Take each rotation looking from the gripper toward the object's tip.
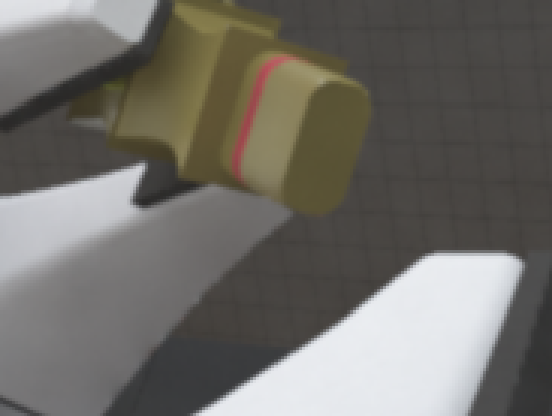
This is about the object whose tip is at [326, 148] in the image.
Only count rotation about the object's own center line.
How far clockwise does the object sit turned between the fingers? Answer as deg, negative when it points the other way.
17
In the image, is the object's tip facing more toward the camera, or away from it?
toward
